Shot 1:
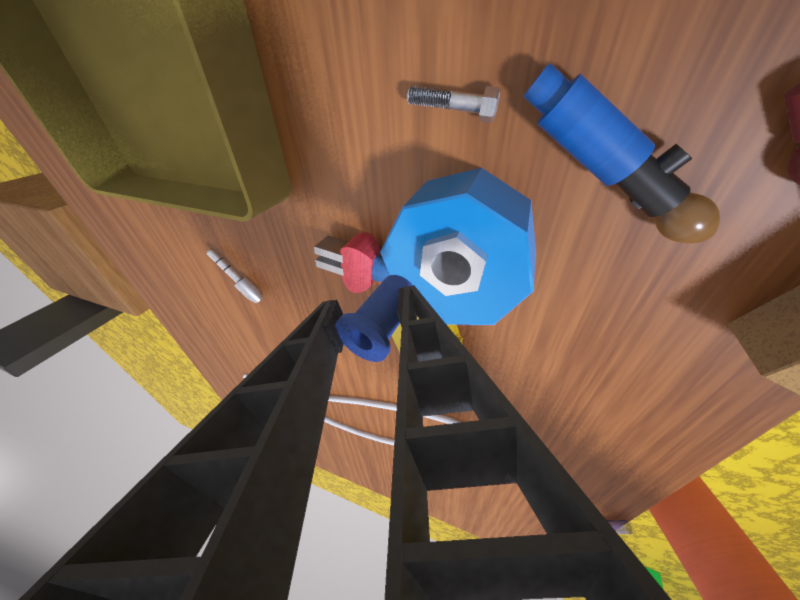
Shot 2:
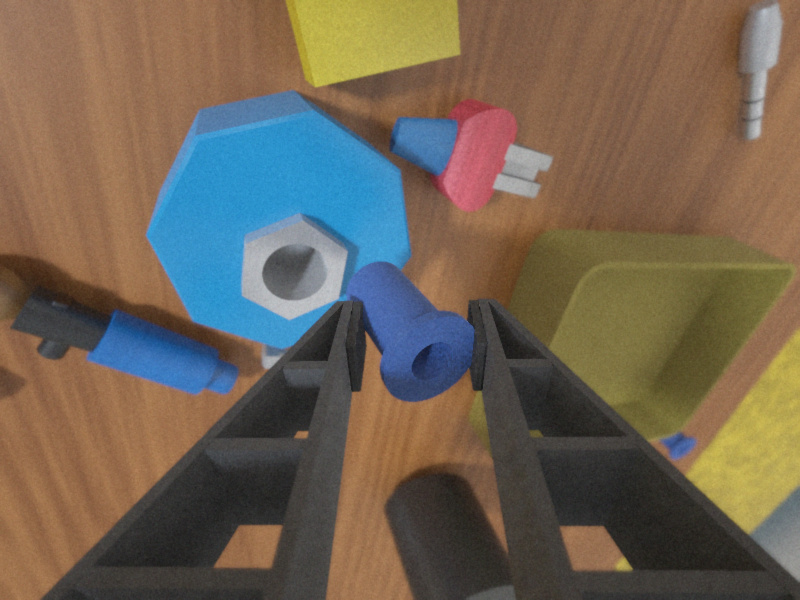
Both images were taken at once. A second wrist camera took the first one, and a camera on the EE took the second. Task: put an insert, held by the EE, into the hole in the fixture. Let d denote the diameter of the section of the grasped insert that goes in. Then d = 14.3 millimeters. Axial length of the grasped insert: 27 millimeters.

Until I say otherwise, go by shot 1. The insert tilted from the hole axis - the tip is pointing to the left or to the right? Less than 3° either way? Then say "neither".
Right
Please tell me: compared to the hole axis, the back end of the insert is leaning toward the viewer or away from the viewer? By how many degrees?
Away, 3°
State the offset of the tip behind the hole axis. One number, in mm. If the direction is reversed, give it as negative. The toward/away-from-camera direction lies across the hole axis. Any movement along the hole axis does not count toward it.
+9.1
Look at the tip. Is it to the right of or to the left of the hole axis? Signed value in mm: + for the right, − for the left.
-13.3
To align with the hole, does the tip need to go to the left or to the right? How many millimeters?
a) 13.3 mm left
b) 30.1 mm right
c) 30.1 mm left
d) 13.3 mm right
d
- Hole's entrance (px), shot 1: (450, 268)
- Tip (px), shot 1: (399, 290)
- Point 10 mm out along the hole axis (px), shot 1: (444, 283)
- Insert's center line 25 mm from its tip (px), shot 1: (364, 336)
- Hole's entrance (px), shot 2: (295, 273)
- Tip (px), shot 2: (375, 289)
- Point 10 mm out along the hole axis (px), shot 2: (302, 294)
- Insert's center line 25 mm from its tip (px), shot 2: (427, 354)
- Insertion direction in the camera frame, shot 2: [-0.33, -0.53, 0.78]
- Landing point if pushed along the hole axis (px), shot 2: (358, 259)
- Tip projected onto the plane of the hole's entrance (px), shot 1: (412, 269)
